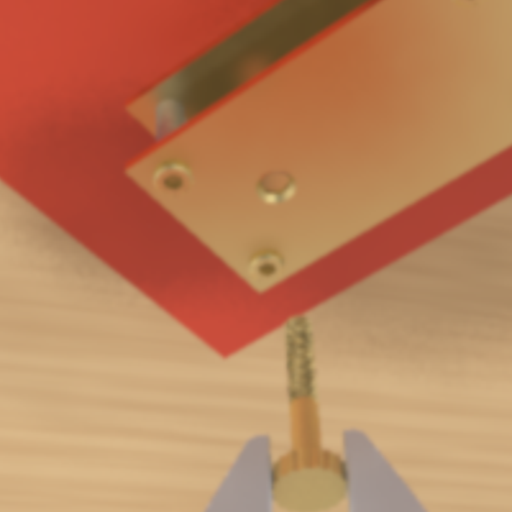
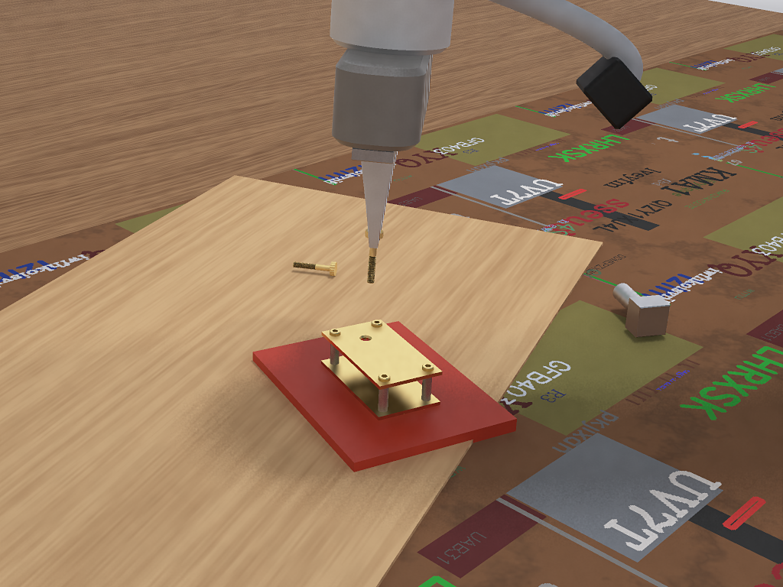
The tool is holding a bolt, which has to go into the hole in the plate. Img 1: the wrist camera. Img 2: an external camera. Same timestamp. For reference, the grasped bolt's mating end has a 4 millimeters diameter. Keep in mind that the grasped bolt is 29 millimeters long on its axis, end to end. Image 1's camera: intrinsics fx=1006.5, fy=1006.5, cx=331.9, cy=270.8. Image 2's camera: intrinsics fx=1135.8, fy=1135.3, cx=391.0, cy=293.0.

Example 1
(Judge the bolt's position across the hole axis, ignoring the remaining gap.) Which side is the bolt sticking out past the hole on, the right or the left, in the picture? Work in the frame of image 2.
right

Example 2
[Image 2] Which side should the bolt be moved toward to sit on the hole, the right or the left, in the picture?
left

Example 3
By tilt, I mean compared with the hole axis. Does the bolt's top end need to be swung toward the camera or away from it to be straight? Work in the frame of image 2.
The top end needs to be swung toward the camera.

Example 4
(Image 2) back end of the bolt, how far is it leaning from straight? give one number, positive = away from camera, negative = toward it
+4°

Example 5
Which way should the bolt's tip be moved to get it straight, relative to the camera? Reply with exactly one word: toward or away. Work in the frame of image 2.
away
